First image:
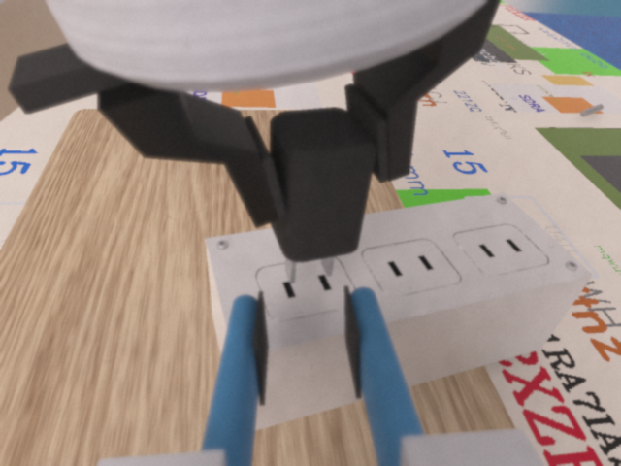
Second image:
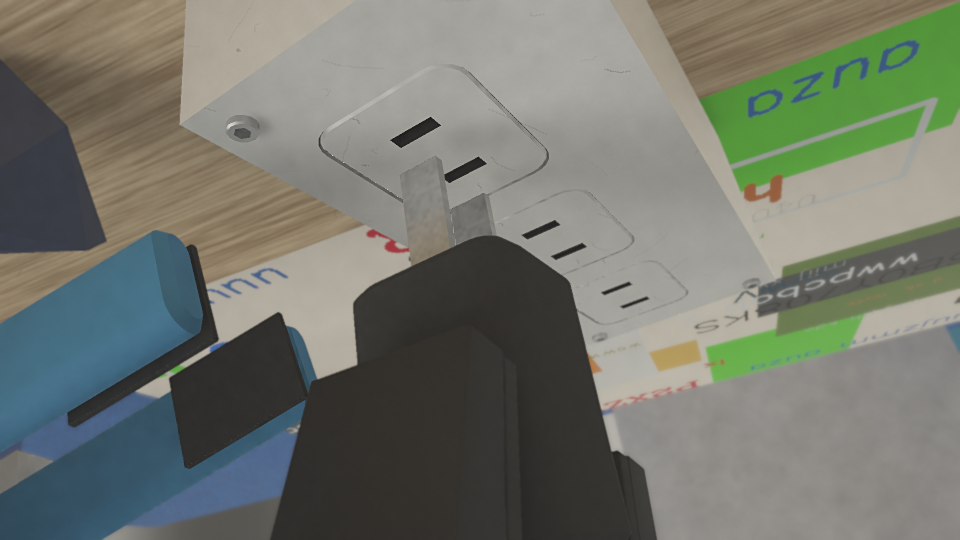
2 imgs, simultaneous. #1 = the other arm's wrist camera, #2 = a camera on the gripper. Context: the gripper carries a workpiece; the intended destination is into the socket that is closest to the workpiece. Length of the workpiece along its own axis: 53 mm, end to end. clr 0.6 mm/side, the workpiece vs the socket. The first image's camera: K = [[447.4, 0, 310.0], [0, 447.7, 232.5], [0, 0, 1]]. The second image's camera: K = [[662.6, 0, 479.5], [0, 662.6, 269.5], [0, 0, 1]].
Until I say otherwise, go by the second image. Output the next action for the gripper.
It's lined up and straight, so push it straight in.
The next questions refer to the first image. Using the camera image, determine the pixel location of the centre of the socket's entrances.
(307, 285)
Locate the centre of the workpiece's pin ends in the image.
(308, 273)
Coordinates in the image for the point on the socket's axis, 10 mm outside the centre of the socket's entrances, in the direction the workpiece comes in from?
(309, 264)
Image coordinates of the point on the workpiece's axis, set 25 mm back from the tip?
(314, 214)
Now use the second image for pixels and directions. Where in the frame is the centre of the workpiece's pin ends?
(446, 184)
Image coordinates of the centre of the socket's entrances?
(440, 152)
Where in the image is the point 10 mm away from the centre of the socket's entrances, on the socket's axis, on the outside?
(449, 207)
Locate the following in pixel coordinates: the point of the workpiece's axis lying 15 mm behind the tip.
(460, 273)
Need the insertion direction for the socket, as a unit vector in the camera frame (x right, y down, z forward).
[-0.16, -0.88, 0.45]
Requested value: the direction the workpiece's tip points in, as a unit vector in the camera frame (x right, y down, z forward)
[-0.16, -0.88, 0.45]
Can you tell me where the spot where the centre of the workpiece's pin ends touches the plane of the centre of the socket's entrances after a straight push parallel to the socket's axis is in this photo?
(440, 152)
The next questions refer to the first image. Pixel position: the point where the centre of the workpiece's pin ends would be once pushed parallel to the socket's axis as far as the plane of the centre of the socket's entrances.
(307, 285)
